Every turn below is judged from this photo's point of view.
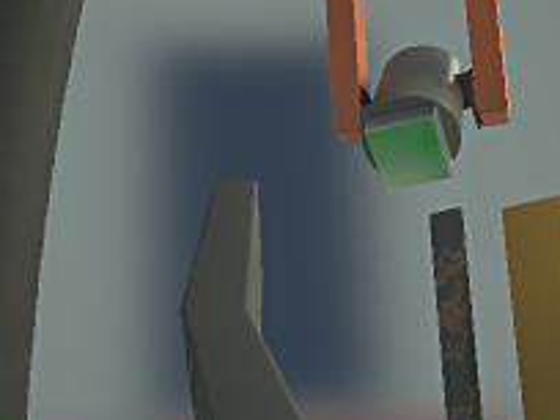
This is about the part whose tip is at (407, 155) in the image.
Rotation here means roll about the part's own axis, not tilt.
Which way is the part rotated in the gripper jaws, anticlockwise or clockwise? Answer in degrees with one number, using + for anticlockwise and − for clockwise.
5.4
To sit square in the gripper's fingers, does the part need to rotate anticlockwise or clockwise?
Clockwise
